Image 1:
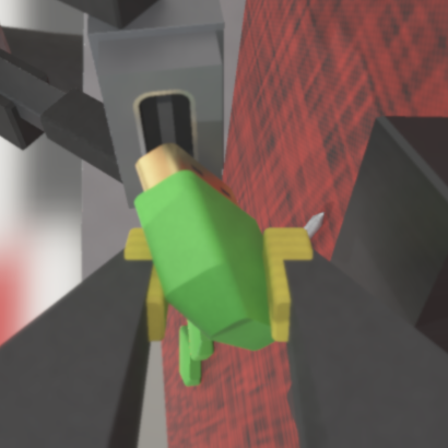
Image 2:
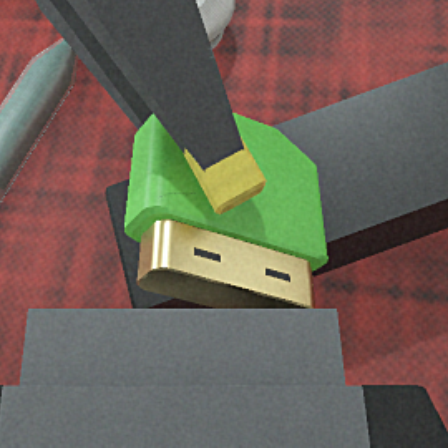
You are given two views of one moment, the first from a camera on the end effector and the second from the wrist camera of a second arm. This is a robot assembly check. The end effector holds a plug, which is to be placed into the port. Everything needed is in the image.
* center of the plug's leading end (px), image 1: (187, 178)
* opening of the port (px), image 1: (169, 146)
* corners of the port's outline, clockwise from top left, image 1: (136, 96), (189, 91), (195, 186), (152, 191)
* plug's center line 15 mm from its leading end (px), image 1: (216, 250)
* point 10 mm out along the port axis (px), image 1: (173, 193)
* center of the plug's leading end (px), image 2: (228, 299)
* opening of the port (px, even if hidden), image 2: (182, 319)
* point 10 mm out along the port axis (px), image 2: (182, 241)
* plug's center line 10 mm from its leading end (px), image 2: (228, 232)
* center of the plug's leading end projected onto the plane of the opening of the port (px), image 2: (229, 321)
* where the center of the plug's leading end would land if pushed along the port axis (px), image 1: (186, 166)

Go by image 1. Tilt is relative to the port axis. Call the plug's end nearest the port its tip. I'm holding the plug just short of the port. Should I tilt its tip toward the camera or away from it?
Away from the camera.

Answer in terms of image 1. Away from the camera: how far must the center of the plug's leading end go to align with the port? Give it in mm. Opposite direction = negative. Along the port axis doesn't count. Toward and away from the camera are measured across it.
-6.4

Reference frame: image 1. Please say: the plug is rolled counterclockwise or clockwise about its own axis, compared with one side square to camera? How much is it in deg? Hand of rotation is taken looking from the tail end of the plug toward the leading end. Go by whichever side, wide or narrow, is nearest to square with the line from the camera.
18° counterclockwise

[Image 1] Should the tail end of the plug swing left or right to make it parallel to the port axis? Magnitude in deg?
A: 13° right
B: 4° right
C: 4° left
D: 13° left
D

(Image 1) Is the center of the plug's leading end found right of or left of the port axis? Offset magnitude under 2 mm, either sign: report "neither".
right

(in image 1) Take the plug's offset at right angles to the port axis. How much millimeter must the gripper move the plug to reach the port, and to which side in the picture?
2.6 mm to the left

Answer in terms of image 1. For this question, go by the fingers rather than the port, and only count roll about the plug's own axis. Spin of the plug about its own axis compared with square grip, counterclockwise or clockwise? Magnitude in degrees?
27° counterclockwise

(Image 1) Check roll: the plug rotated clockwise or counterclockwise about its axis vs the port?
counterclockwise

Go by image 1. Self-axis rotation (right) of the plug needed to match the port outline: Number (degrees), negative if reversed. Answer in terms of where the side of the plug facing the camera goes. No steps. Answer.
28

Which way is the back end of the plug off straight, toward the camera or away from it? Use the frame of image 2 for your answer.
Away from the camera, by 13°.
